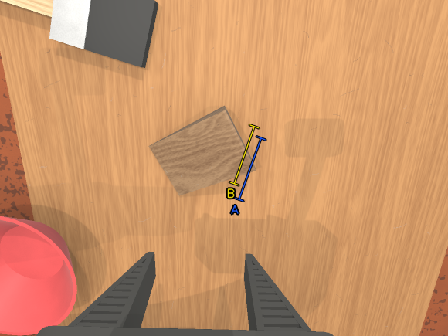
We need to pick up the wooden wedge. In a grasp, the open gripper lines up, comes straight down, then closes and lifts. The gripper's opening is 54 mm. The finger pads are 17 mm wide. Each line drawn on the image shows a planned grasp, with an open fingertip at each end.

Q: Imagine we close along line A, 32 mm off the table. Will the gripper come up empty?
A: Yes
